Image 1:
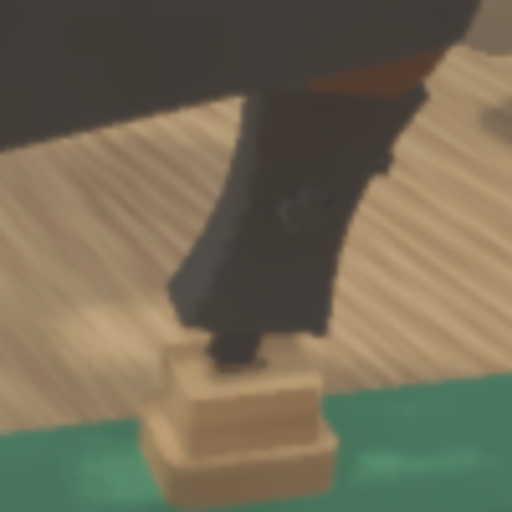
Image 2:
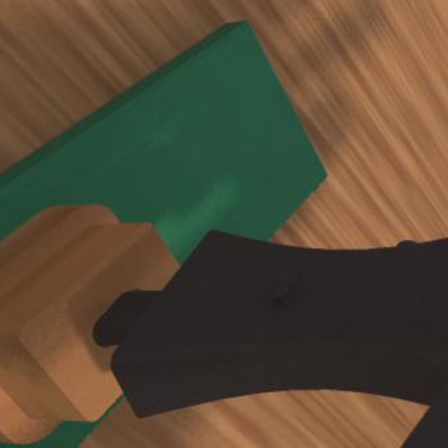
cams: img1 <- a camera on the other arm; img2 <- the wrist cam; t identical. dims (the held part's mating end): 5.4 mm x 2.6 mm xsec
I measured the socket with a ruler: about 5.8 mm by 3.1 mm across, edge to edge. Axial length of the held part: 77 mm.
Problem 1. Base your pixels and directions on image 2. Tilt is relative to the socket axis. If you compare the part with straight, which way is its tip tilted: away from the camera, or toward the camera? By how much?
Toward the camera, 15 degrees
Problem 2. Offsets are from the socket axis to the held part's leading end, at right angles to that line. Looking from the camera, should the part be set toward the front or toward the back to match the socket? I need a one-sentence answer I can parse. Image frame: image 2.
It should be set toward the back.
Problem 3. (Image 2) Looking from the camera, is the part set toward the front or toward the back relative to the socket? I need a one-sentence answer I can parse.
It is set toward the front.
